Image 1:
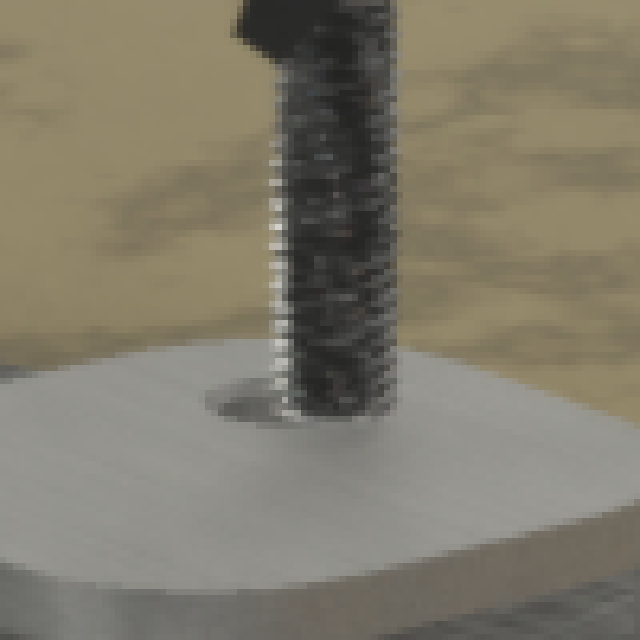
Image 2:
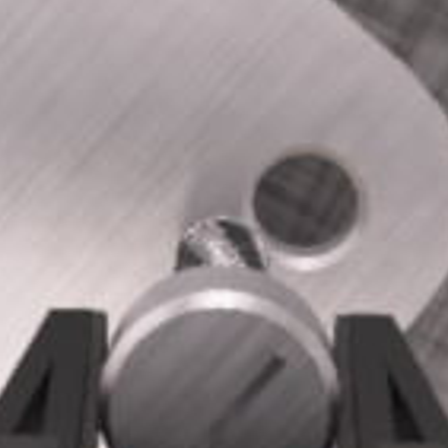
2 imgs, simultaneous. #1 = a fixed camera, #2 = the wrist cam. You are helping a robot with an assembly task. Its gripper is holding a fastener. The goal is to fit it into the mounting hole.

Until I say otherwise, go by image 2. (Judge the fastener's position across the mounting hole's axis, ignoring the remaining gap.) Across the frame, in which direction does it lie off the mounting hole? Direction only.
left
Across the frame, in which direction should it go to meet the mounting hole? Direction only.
right
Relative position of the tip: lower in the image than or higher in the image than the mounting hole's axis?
Lower
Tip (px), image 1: (334, 409)
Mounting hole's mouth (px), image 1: (289, 400)
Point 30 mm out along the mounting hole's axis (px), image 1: (292, 28)
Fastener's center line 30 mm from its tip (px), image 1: (336, 31)
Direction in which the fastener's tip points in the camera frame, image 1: [-0.03, 0.98, 0.18]
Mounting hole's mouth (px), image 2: (305, 208)
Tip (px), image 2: (222, 261)
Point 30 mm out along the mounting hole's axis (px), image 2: (321, 292)
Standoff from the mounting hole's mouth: 2 mm
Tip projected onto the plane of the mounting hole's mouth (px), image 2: (222, 255)
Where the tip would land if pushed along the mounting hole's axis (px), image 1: (334, 436)
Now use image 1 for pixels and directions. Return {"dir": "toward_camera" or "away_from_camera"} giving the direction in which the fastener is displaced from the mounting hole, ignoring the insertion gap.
{"dir": "toward_camera"}
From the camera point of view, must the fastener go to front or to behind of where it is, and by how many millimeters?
To behind, 10 mm
